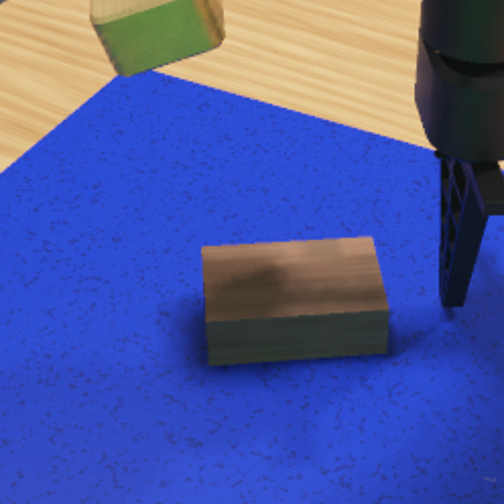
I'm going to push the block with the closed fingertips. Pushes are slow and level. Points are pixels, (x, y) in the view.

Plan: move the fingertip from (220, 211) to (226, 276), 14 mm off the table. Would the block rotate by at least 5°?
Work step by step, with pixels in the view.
In the view, it goes mostly down.
The center of mass is at (292, 299). Projected to the push's height, it's at (292, 294).
The push's line passes left of the center of mass.
Pushing down, left of the center of mass, turns it counterclockwise.
Answer: Yes
